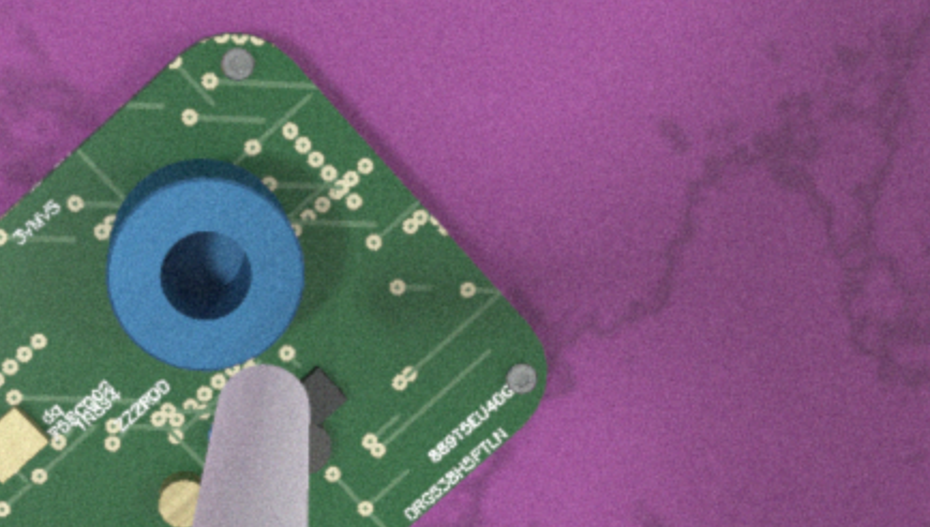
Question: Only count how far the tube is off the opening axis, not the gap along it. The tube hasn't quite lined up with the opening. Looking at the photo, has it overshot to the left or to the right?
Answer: It has overshot to the right.

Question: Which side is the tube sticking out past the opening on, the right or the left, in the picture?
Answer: right

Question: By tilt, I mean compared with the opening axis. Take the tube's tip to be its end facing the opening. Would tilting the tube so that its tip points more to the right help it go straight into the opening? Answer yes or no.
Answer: no

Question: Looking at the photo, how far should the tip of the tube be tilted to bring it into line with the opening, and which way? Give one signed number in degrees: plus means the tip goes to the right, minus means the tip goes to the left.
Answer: -5.8°

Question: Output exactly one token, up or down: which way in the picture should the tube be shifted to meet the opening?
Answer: up

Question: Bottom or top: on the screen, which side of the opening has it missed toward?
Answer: bottom

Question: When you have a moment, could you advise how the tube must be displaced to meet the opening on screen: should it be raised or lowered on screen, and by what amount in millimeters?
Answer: Raised, 7.8 mm
